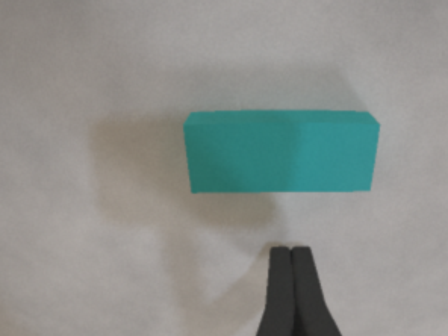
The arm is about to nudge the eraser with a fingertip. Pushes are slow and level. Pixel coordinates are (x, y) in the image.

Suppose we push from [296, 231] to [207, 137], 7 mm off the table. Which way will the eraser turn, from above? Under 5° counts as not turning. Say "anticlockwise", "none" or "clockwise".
clockwise
